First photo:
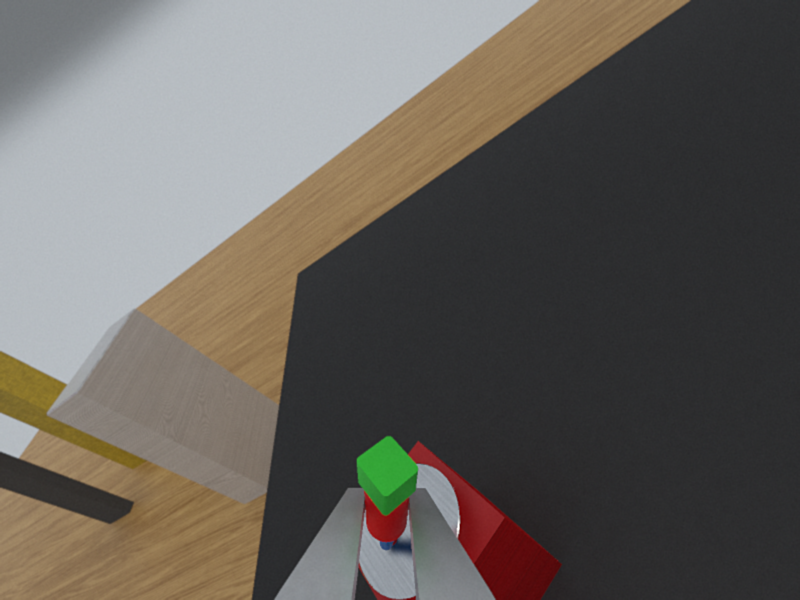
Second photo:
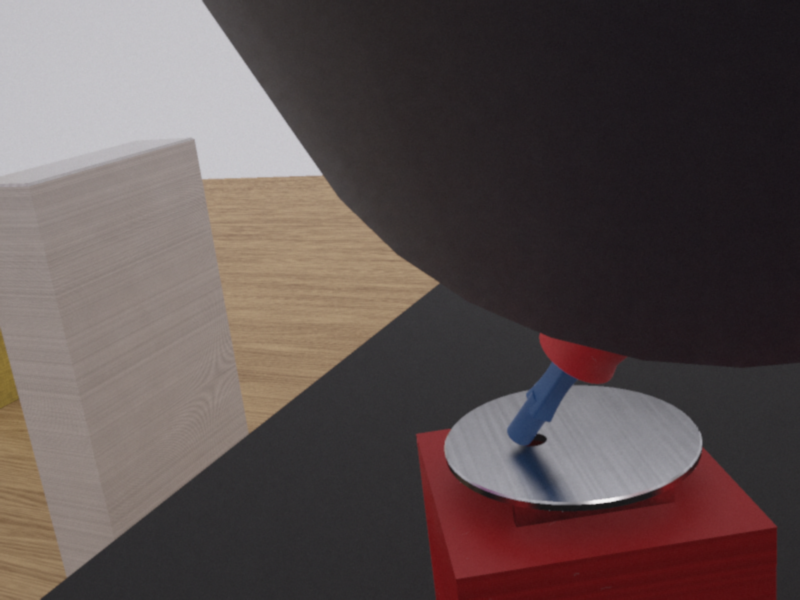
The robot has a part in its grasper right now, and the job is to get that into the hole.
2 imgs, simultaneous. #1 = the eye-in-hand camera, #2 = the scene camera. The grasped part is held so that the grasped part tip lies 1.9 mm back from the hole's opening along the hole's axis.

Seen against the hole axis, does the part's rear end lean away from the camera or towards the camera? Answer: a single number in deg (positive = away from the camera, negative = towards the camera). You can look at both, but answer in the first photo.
-31
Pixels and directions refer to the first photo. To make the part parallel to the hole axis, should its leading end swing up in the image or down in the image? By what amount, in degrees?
up, 18°
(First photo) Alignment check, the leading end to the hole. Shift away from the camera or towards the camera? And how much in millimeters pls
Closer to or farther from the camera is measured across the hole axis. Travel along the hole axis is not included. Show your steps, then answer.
The first photo: leading end at (386, 543), hole at (392, 537)
The second photo: leading end at (518, 435), hole at (532, 439)
Let g be the gap along the axis, d the offset away from the first photo's camera, and s the offset downward in the first photo
s ≈ 3.4 mm
In the first photo it looks 1.7 mm out along the axis: 0.62 g + 0.79 d - 0.01 s = 1.7
In the second photo it looks 1.2 mm out along the axis: 0.89 g + 0.39 d - 0.24 s = 1.2
Solving: g = 2.0 mm, d = 0.6 mm
=> towards, 0.6 mm
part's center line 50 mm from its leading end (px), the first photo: (386, 497)
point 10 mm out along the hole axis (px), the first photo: (380, 531)
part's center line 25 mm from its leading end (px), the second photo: (569, 363)
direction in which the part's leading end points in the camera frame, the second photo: [-0.39, 0.74, 0.55]
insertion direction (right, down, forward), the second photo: [0.11, 0.95, 0.31]
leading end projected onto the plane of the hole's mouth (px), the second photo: (519, 442)
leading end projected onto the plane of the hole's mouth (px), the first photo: (388, 544)
